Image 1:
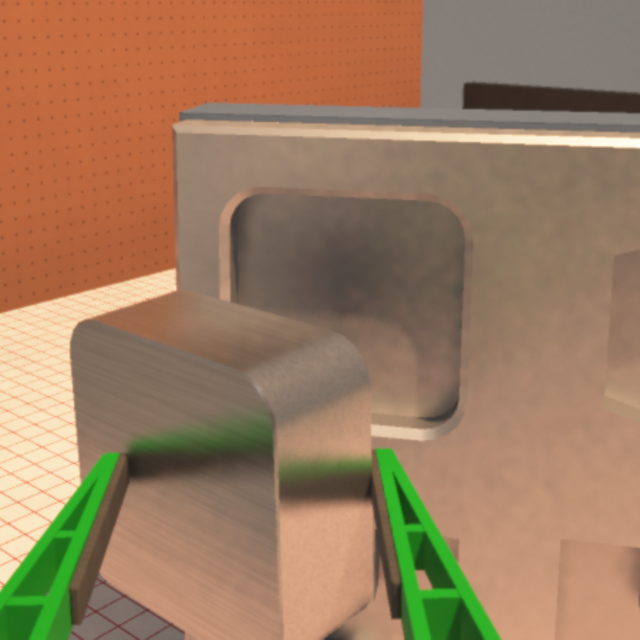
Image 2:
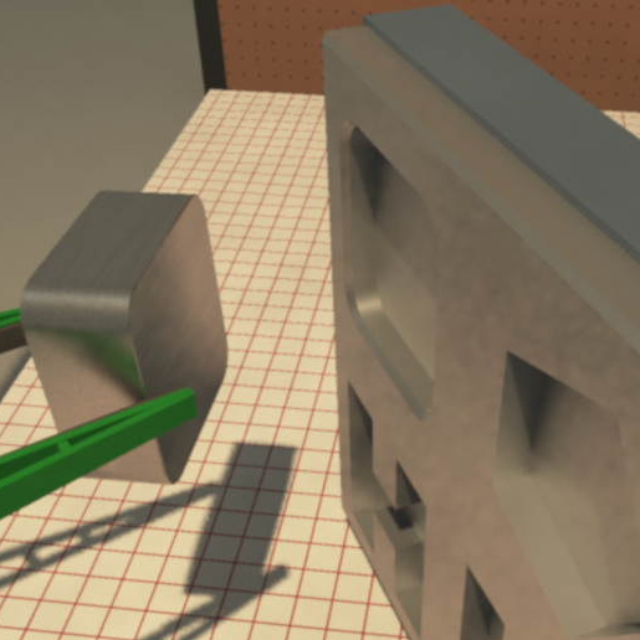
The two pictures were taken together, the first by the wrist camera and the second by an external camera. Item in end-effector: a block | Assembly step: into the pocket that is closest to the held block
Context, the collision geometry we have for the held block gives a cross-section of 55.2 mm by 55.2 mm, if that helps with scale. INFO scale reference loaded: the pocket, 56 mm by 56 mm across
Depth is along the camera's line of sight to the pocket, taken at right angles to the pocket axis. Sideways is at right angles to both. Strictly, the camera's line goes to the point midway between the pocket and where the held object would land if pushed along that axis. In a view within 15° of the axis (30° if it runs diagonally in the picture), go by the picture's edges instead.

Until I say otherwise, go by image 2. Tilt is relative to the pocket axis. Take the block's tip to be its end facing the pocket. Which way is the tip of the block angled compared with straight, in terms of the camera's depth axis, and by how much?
Toward the camera, 27°
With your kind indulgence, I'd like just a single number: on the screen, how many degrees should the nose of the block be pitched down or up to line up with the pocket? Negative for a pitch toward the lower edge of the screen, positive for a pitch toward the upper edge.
+15°
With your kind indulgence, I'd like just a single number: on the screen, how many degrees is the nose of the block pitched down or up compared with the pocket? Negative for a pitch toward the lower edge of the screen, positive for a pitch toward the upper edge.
-15°
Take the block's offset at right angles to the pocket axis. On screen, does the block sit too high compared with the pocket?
No
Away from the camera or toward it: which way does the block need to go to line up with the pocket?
toward
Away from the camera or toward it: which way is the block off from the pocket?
away
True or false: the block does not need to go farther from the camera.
True
